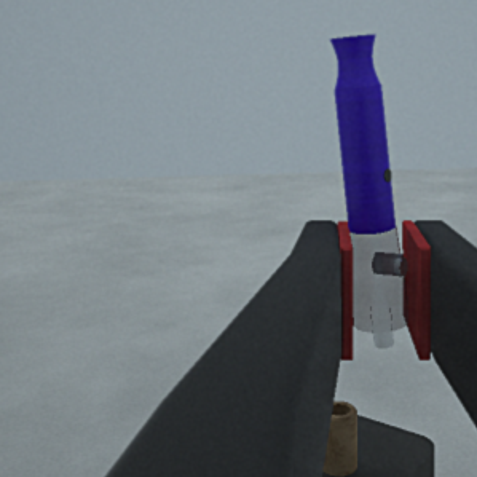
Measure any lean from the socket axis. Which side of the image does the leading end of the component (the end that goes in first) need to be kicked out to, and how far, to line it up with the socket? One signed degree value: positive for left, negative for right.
5.6°
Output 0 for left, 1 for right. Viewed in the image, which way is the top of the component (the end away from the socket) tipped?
0
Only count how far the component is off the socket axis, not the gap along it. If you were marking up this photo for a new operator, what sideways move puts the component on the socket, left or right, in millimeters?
Left, 8.8 mm
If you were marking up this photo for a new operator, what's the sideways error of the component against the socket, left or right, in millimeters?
Right, 8.8 mm
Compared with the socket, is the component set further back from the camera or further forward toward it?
Further back
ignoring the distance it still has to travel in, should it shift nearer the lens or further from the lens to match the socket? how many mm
nearer the lens, 1.8 mm
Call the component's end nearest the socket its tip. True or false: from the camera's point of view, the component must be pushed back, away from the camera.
False
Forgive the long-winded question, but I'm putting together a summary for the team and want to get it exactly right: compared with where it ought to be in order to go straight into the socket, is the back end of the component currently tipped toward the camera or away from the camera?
Toward
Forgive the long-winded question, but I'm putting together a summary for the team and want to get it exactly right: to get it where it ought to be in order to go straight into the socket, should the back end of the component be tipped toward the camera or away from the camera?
Away
